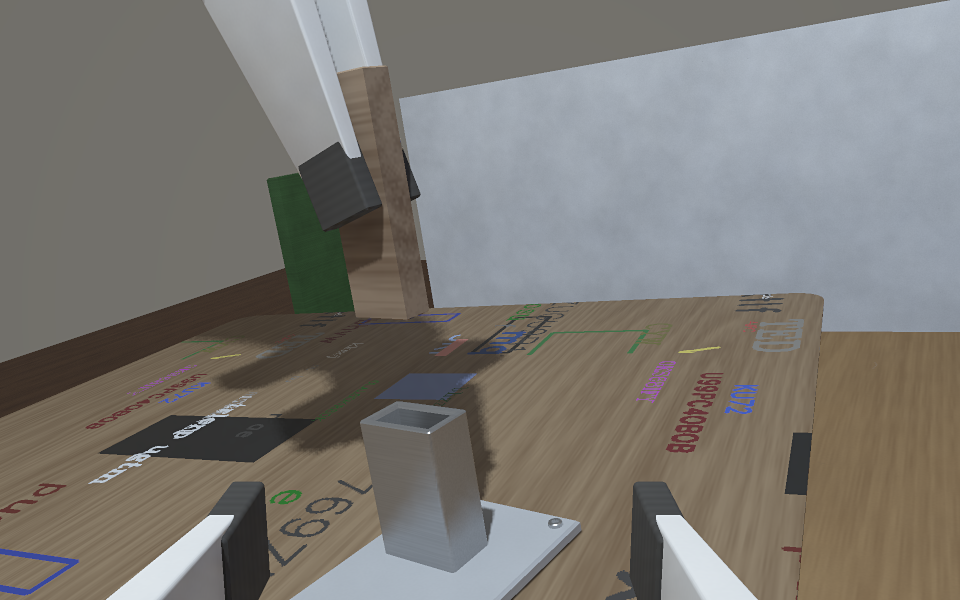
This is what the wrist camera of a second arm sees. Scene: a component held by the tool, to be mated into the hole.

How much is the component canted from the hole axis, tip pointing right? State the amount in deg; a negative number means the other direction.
0
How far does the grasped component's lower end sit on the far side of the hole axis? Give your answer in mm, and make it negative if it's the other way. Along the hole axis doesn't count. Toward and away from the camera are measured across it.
+0.7
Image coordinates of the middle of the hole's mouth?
(412, 415)
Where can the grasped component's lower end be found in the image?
(392, 314)
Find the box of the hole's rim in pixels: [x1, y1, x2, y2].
[372, 405, 452, 427]
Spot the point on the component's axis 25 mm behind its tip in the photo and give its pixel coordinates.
(376, 227)
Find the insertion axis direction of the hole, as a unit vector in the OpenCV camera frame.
[0.15, 0.96, 0.23]
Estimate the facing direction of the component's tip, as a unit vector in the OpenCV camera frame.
[0.15, 0.96, 0.23]
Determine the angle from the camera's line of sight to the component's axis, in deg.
77
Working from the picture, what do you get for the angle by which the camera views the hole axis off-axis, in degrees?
70
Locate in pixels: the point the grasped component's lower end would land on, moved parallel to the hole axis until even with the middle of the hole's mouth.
(410, 415)
